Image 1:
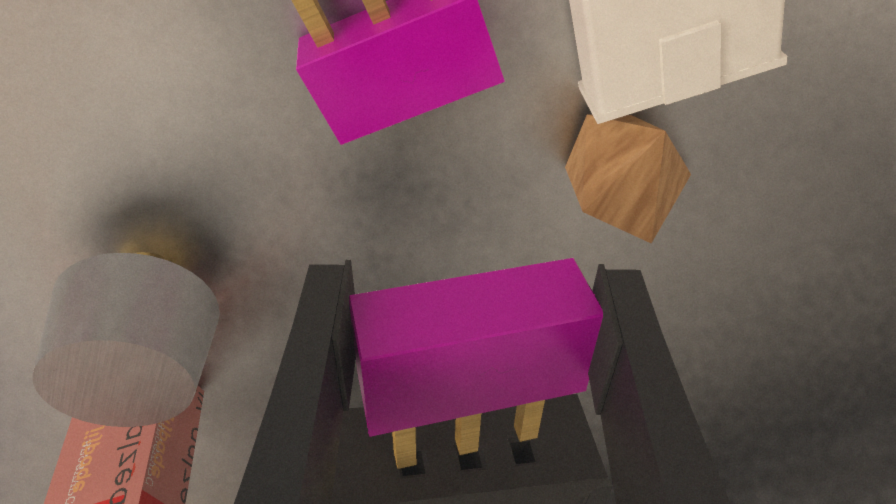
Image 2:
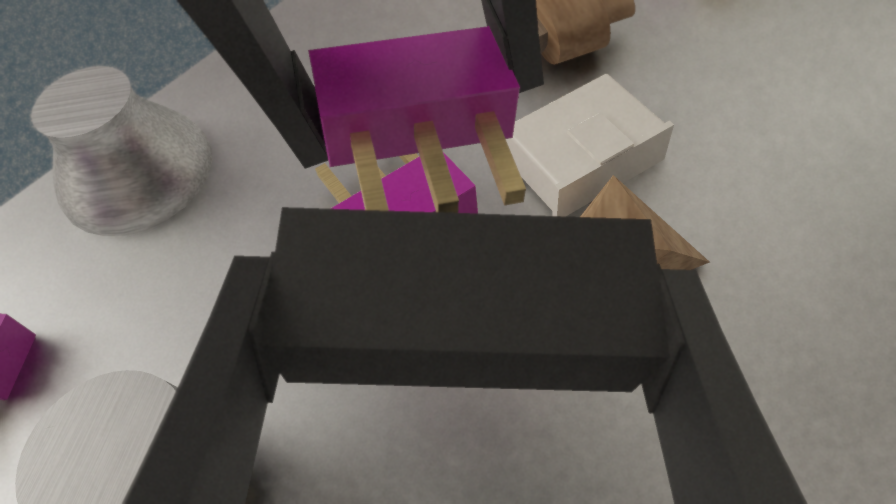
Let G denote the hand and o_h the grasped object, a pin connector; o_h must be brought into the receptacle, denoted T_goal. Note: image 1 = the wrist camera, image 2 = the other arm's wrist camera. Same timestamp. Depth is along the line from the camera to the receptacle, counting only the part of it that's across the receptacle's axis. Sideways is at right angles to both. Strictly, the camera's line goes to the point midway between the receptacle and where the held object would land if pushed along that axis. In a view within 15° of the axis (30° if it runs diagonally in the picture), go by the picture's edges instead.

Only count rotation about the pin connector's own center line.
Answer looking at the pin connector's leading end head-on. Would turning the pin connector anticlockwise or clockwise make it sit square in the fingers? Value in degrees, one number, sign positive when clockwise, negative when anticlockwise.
-15
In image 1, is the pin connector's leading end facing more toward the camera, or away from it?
Away
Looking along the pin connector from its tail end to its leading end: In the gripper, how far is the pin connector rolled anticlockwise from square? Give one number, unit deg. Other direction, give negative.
15
